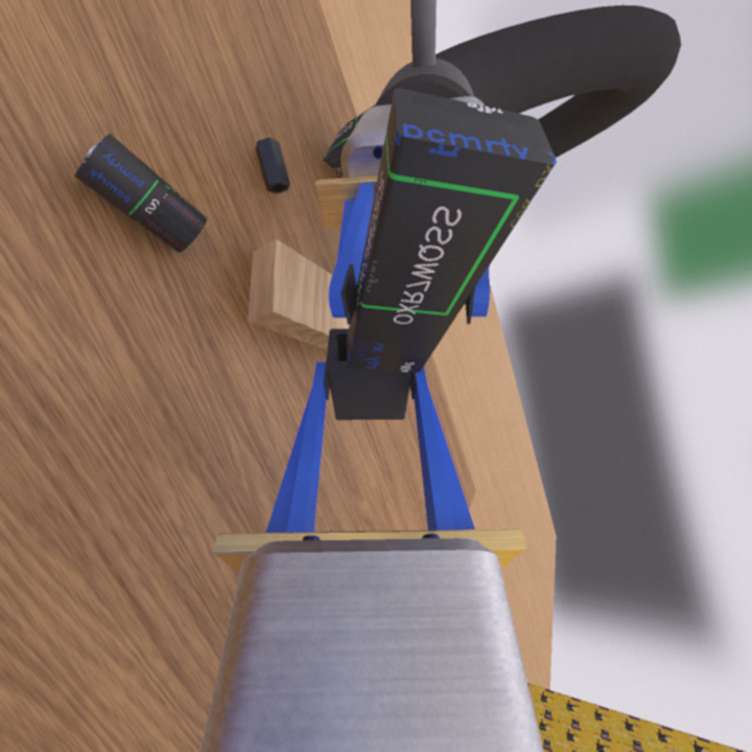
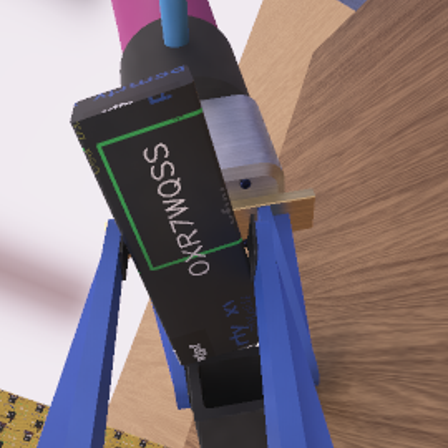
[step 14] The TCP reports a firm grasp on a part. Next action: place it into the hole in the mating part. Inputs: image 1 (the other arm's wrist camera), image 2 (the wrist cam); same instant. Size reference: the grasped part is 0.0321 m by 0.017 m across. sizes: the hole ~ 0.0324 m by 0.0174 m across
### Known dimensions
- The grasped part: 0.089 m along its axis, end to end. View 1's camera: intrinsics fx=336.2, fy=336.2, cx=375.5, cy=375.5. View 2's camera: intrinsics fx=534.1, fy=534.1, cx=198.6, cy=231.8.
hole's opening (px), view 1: (369, 346)
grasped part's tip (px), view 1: (384, 352)
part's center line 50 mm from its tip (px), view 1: (417, 268)
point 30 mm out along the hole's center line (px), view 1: (369, 297)
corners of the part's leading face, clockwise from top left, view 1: (347, 333), (418, 339), (421, 372), (346, 367)
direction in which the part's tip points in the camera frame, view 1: [-0.18, 0.44, 0.88]
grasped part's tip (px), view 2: (222, 335)
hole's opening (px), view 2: (247, 378)
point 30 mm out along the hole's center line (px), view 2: (243, 322)
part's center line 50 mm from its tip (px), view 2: (177, 216)
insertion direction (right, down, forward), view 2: [0.10, 0.74, 0.66]
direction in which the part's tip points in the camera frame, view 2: [0.29, 0.80, 0.53]
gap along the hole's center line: 10 mm
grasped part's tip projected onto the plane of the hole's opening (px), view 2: (224, 352)
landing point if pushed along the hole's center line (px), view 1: (383, 366)

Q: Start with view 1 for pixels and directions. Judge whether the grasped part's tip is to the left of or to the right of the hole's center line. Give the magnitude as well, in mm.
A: right, 7 mm

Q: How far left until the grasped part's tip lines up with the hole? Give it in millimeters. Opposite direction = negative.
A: 7

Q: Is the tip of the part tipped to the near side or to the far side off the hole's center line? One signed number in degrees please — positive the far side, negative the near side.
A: 9

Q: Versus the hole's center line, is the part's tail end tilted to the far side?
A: no

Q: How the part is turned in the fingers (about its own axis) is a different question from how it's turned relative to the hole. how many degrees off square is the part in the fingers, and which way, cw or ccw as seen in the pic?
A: 7° ccw

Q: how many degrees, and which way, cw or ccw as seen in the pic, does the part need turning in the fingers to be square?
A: 7° cw

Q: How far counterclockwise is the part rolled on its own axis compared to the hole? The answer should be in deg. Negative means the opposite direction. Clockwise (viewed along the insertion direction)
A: 1

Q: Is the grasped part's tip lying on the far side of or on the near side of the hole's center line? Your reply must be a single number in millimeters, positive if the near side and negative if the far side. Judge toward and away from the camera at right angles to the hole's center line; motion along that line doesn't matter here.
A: 12

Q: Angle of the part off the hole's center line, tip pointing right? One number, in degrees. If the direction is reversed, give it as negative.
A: -10

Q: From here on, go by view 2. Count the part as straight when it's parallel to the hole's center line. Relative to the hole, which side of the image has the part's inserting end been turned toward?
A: Right

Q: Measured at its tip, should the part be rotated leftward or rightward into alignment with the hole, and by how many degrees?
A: Leftward, 10°
